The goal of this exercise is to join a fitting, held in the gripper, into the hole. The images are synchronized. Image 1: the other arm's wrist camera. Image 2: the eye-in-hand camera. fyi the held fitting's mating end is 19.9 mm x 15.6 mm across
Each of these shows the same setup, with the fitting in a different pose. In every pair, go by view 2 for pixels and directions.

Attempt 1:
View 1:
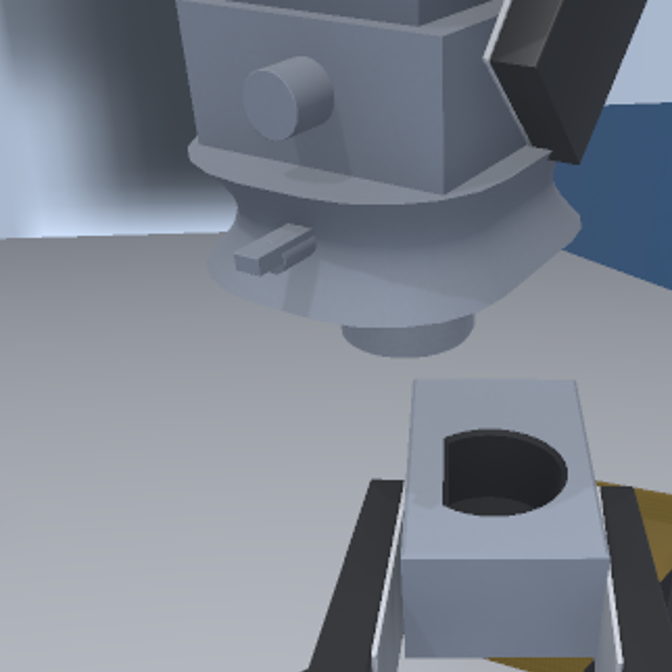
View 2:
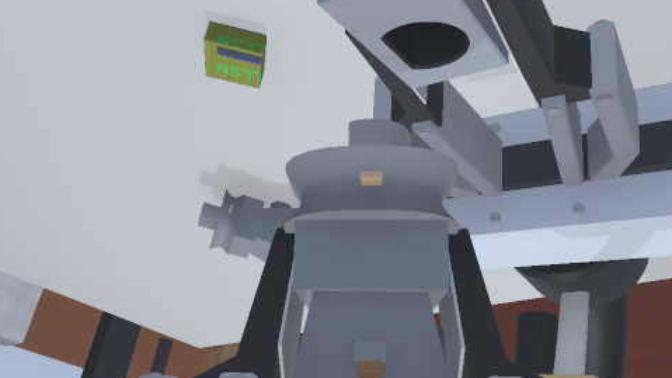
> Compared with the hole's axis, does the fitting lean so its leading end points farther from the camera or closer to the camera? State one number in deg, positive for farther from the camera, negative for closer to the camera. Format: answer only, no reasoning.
0

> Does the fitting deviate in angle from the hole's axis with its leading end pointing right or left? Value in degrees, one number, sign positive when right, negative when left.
0

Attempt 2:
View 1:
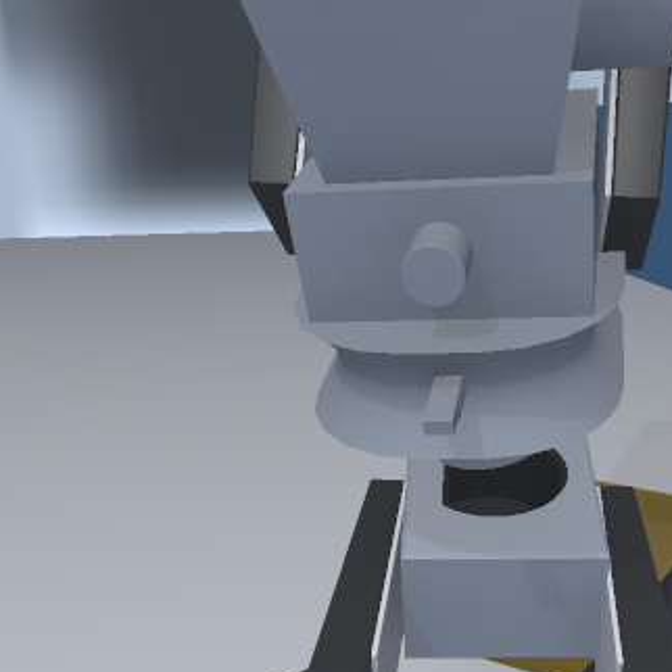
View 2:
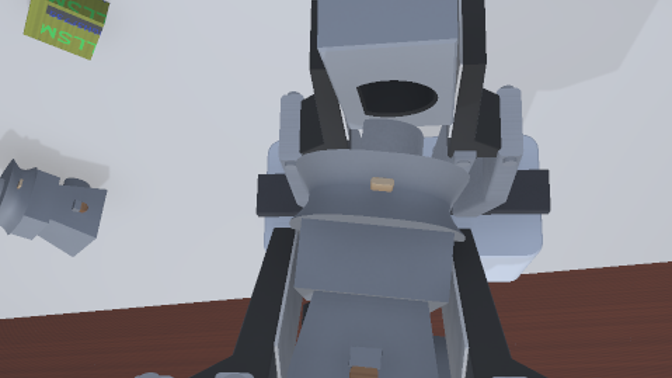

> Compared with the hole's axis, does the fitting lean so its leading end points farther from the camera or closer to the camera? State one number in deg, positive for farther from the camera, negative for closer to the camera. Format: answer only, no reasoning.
0

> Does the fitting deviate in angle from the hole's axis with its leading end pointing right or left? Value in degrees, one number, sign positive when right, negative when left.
5

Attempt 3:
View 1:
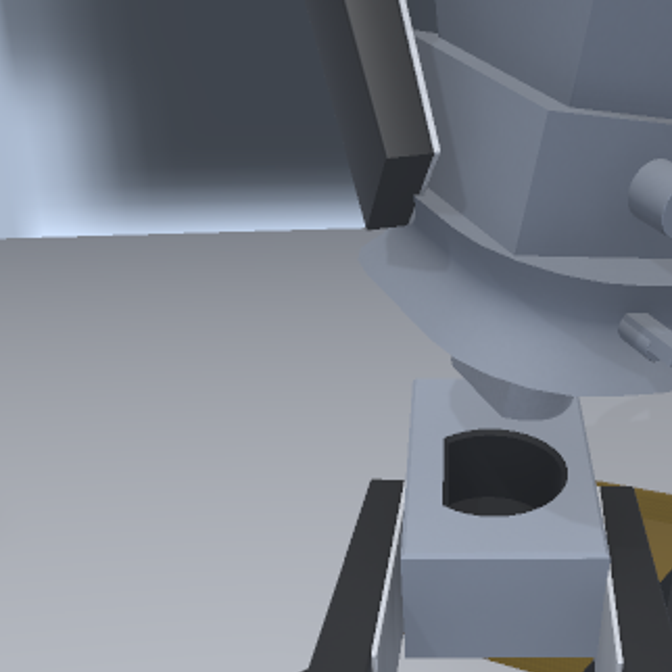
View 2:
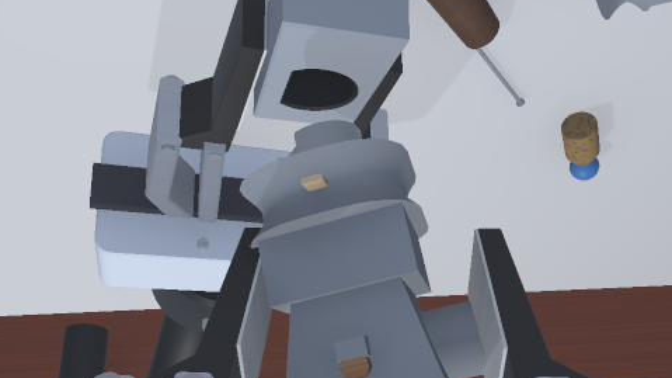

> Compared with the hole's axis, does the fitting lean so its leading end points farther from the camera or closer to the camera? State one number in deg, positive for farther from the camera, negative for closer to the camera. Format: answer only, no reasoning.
1

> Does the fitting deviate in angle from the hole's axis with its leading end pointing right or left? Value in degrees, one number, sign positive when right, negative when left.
-12
